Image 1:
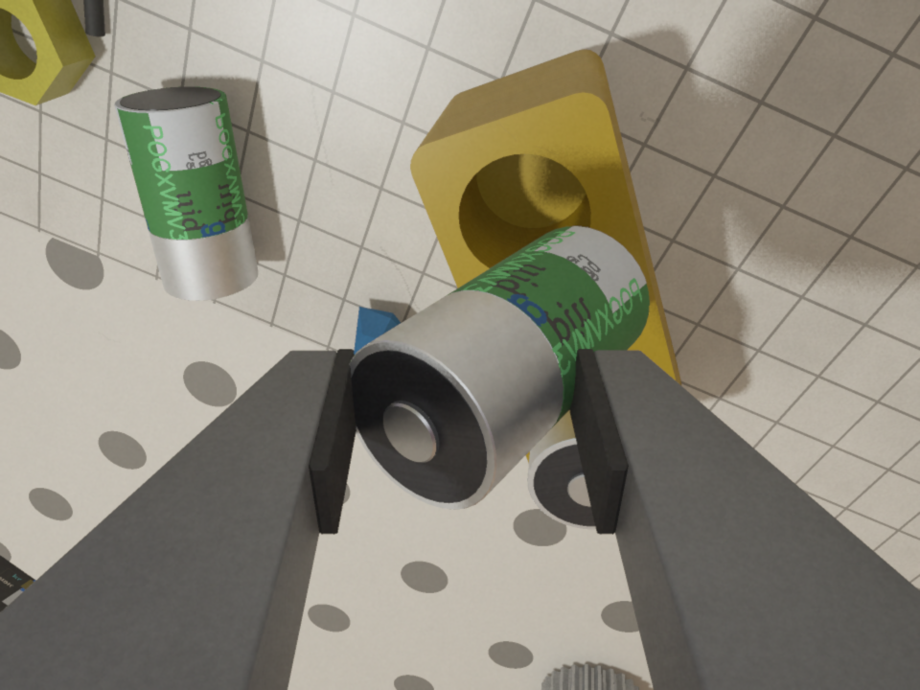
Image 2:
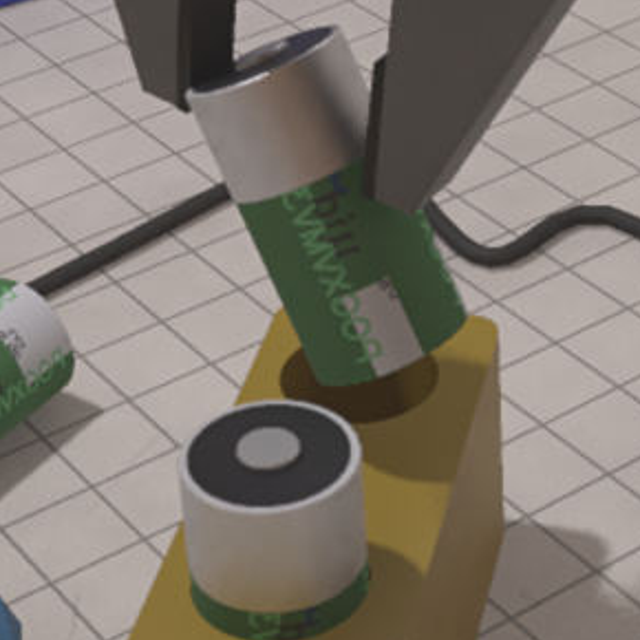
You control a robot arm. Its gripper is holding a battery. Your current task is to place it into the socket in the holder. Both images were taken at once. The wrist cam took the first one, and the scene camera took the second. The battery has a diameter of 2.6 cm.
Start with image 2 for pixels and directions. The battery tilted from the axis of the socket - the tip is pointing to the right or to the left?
right
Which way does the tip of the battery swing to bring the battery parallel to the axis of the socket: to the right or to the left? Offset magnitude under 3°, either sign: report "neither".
left
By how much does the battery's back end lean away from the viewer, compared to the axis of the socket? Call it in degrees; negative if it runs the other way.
+17.5
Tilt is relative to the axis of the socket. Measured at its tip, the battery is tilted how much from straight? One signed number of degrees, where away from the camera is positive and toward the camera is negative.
-17.5°
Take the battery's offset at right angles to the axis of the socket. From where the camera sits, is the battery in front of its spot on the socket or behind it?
in front
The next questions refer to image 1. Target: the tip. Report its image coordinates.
(582, 293)
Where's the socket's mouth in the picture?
(523, 219)
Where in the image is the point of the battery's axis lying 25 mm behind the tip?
(511, 350)
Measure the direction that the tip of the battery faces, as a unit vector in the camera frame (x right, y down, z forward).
[0.59, -0.42, 0.69]
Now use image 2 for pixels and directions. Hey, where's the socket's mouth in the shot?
(358, 375)
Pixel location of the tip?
(393, 346)
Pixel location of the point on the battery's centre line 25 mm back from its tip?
(328, 204)
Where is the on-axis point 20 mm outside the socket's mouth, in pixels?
(352, 274)
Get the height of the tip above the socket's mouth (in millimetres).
14.9
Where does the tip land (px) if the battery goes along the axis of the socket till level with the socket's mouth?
(397, 422)
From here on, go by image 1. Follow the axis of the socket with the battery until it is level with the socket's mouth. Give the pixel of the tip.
(583, 258)
